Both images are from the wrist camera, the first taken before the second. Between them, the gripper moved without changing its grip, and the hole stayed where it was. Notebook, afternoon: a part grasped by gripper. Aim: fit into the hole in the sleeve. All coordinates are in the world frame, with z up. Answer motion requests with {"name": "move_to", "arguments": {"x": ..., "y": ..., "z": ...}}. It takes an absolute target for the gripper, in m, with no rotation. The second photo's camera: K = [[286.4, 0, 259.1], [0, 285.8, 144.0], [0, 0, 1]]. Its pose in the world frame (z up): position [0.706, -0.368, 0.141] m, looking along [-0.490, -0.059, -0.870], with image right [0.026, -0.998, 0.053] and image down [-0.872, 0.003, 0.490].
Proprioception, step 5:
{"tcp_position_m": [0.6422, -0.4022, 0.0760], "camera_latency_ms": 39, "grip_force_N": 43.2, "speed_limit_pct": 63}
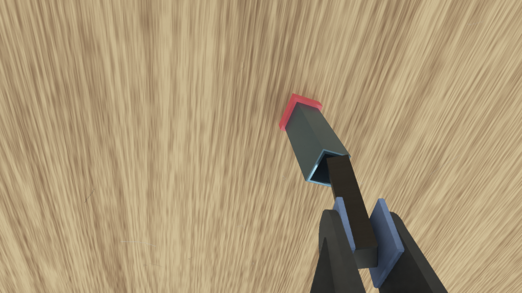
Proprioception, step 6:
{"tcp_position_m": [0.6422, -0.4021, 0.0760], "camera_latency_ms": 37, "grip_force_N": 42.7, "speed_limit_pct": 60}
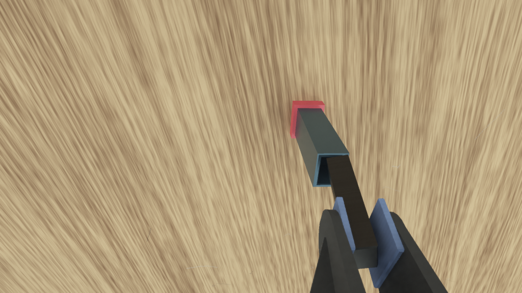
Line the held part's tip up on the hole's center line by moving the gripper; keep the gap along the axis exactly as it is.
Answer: {"name": "move_to", "arguments": {"x": 0.6386, "y": -0.4004, "z": 0.0760}}
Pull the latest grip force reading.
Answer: 42.7 N
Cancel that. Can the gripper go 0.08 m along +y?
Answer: {"name": "move_to", "arguments": {"x": 0.6422, "y": -0.3221, "z": 0.0760}}
